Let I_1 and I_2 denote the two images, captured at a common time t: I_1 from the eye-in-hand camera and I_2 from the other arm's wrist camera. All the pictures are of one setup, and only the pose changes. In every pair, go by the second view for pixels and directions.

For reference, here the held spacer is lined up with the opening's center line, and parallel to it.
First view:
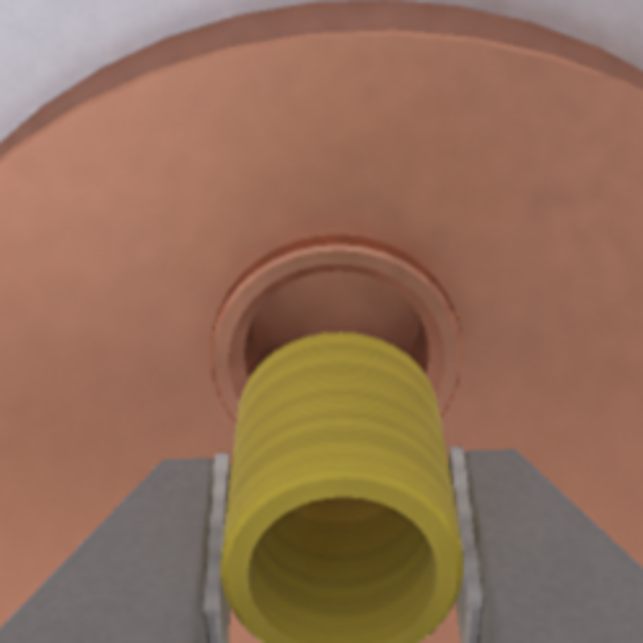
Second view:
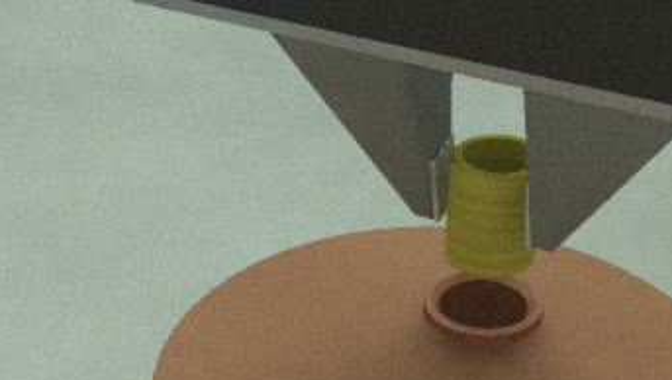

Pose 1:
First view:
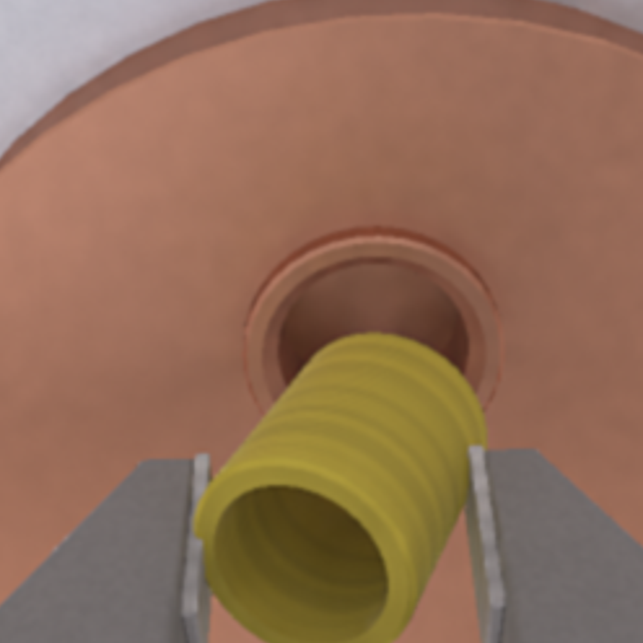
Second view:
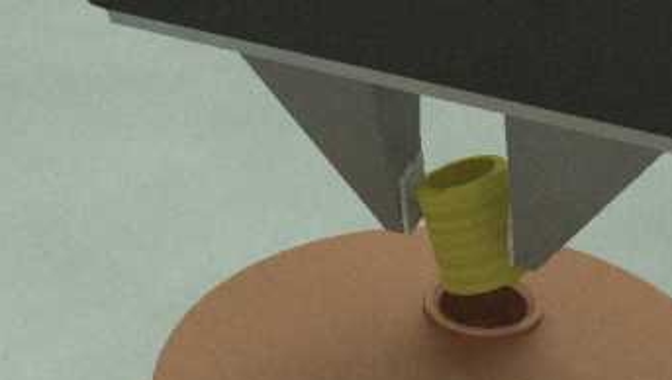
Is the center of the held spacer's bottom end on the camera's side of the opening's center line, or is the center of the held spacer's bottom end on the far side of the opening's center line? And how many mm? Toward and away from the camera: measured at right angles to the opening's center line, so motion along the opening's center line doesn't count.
3 mm to the camera's side
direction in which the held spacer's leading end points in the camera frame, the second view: [0.32, 0.82, 0.48]

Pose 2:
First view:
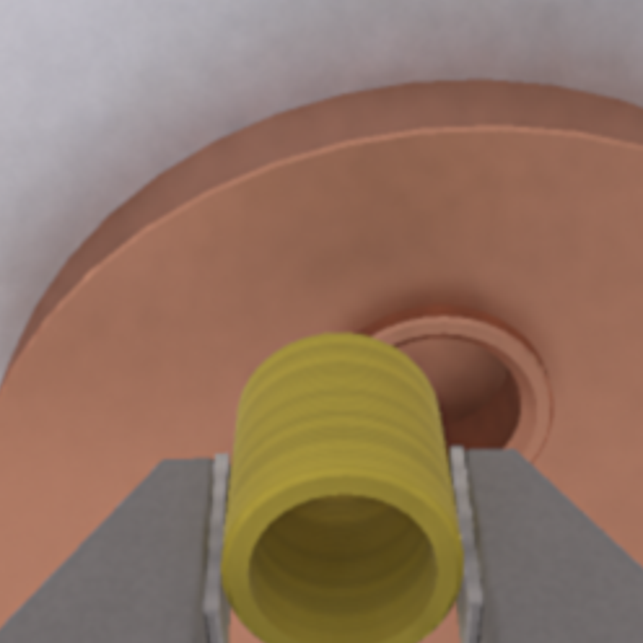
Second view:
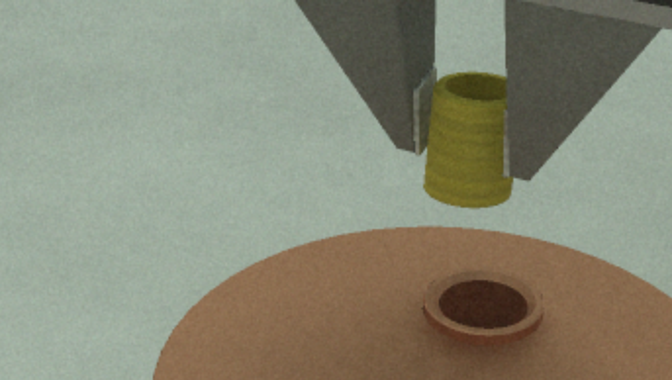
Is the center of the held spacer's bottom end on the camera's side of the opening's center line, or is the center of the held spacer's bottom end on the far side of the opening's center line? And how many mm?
15 mm to the far side
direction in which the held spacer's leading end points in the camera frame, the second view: [-0.03, 0.79, 0.61]

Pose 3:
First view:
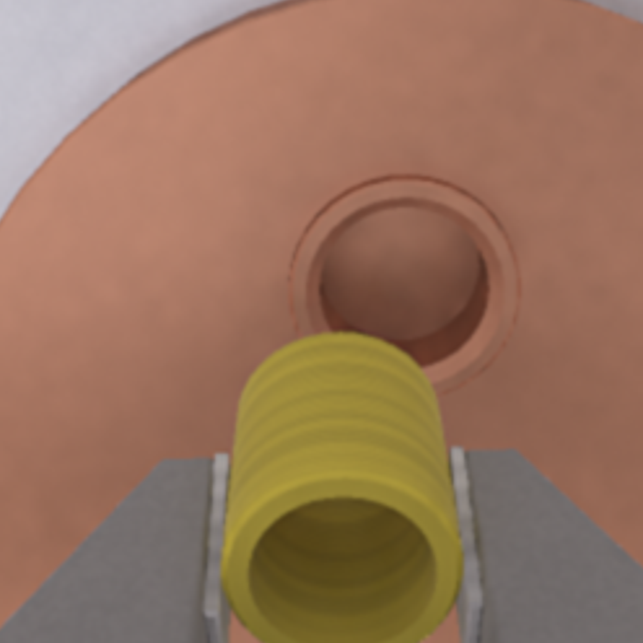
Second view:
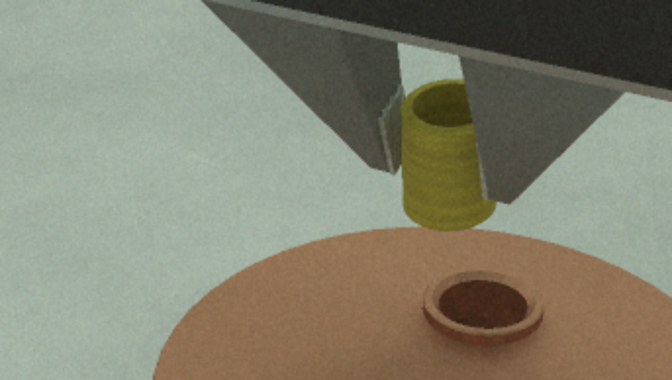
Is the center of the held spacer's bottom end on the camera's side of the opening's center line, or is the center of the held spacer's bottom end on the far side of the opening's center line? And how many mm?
2 mm to the camera's side
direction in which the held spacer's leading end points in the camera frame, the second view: [0.08, 0.65, 0.75]

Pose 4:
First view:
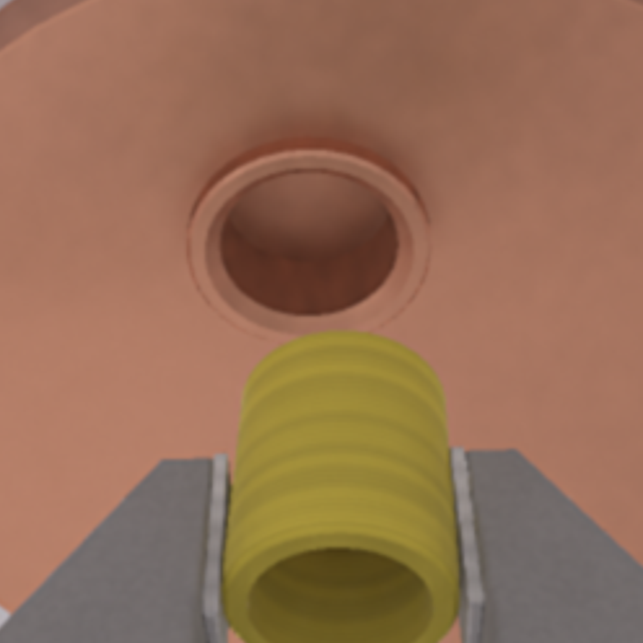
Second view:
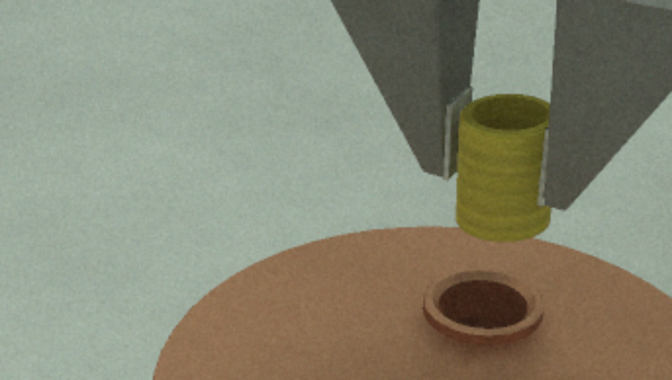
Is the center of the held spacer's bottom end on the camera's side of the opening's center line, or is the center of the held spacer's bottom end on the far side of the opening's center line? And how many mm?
3 mm to the camera's side
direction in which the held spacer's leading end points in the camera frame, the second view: [0.05, 0.76, 0.65]

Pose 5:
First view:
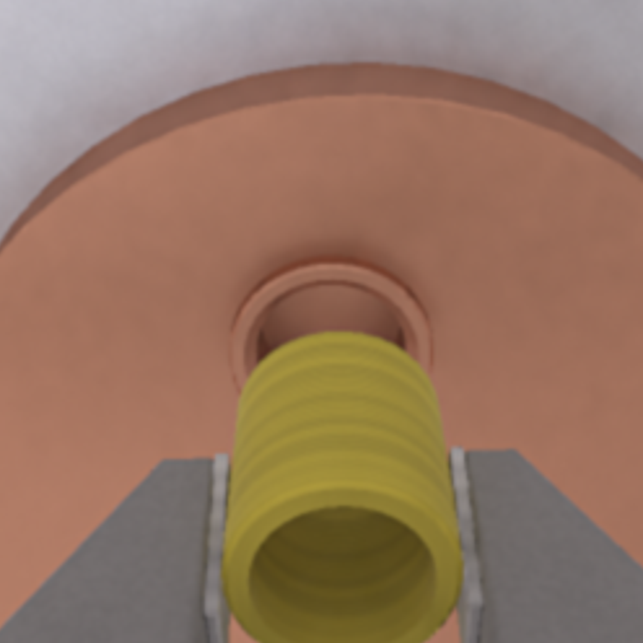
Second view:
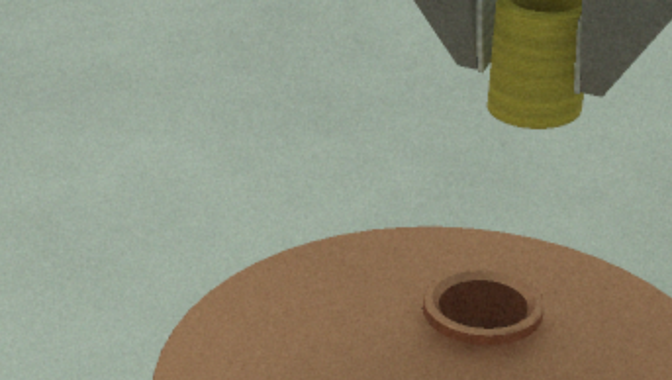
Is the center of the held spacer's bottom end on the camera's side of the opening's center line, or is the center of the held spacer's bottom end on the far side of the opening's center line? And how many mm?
14 mm to the far side
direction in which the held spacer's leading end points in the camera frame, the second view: [0.03, 0.73, 0.68]
